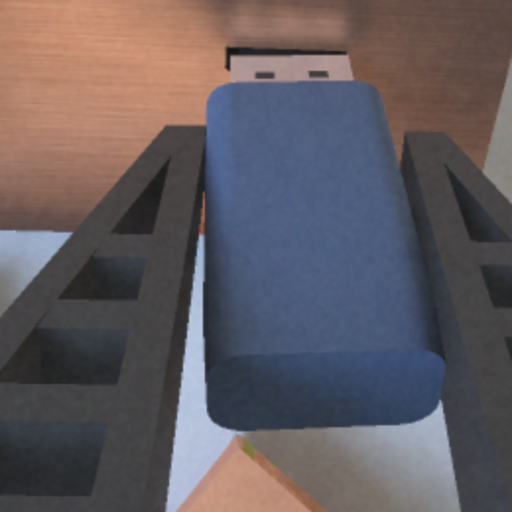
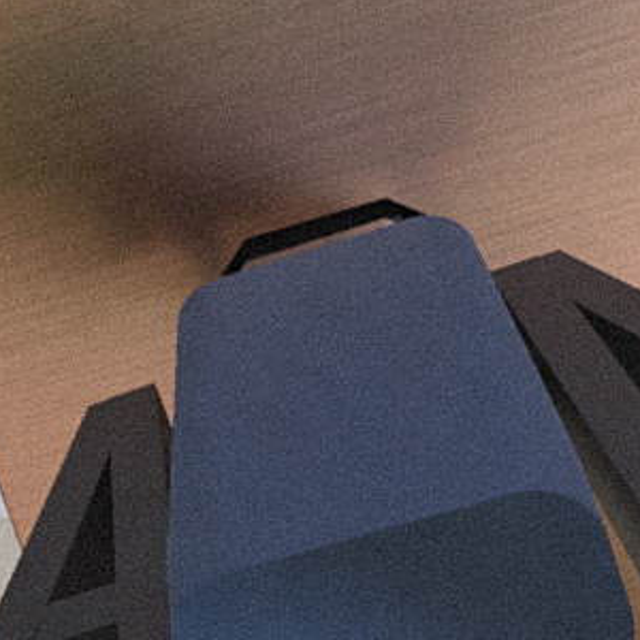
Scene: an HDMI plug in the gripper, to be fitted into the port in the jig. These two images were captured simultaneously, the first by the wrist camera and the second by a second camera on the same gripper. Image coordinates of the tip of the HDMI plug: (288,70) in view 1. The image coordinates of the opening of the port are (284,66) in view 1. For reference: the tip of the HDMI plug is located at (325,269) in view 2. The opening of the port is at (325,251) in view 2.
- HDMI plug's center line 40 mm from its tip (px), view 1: (319,339)
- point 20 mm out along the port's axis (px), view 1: (290,173)
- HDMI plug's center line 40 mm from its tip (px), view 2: (386,571)
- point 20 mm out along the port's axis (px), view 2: (361,364)
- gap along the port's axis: 0.2 cm
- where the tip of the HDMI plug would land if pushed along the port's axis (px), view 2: (322,260)
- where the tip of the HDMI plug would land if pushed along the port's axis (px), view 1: (288,62)

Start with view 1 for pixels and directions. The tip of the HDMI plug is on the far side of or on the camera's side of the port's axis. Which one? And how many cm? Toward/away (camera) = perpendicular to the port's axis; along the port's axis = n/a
camera's side, 0.1 cm

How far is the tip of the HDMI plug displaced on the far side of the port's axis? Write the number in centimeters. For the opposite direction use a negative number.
-0.1

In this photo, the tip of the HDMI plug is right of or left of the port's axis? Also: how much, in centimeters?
0.0 cm

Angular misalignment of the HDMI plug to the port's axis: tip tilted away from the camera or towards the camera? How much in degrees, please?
0°

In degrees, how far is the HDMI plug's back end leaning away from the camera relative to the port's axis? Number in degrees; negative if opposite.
0

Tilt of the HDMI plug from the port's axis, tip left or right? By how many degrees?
left, 2°

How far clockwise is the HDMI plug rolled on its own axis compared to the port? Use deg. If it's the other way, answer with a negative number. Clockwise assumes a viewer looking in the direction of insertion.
-2

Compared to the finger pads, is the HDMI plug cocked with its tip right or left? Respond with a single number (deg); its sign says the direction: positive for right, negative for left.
-4
